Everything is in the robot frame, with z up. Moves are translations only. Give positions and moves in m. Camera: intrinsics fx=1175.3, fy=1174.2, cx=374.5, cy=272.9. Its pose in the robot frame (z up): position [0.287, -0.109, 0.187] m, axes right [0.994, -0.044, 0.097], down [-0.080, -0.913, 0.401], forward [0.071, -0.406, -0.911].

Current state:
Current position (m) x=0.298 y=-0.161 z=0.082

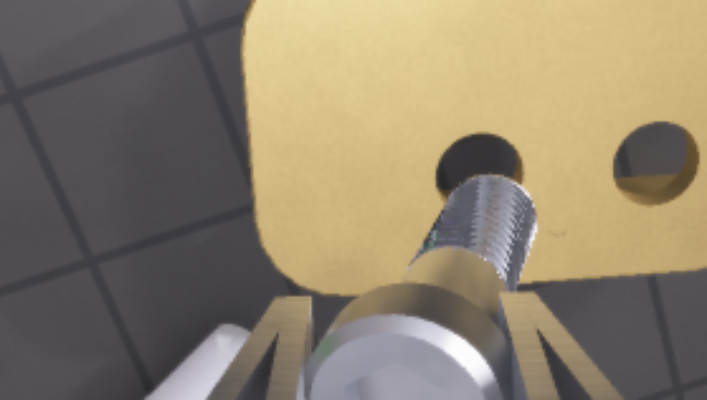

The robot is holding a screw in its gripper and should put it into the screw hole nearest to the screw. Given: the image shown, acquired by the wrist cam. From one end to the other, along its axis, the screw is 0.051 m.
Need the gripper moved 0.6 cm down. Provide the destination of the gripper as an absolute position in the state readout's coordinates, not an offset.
x=0.298 y=-0.161 z=0.076
